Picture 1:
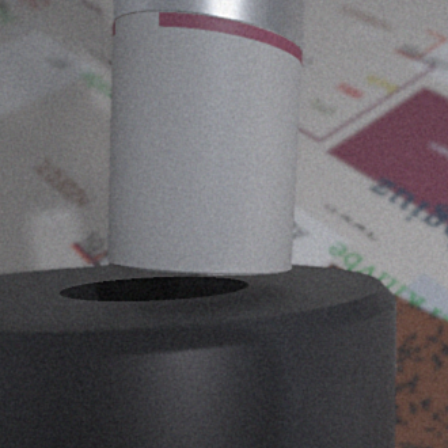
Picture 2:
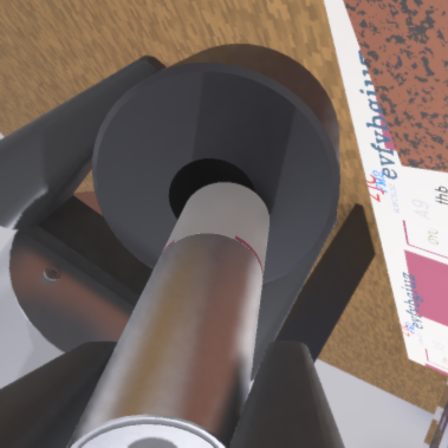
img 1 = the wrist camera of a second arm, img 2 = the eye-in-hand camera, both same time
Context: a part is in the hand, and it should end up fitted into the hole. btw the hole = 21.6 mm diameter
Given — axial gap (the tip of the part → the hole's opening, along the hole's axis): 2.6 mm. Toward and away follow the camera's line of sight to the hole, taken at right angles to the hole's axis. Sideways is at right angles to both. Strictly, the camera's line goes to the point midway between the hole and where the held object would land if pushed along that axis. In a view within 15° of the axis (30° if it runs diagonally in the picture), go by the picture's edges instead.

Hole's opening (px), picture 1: (159, 287)
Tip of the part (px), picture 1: (203, 266)
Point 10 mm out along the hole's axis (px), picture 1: (155, 204)
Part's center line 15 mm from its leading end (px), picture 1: (208, 140)
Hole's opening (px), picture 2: (213, 199)
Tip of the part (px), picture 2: (226, 221)
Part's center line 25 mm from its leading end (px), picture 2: (210, 277)
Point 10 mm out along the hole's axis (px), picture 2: (203, 216)
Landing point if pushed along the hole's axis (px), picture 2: (228, 216)
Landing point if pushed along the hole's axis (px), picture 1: (204, 288)
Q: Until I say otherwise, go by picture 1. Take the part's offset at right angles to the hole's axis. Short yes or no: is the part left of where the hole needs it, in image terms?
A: No
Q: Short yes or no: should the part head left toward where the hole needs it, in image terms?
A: Yes
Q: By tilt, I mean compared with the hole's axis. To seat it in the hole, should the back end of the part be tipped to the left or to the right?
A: left
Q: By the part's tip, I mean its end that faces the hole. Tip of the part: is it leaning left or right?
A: Left.
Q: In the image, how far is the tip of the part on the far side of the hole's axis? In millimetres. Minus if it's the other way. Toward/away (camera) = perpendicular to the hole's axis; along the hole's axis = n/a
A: -2.9
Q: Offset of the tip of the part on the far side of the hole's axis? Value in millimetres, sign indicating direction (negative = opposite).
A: -2.9
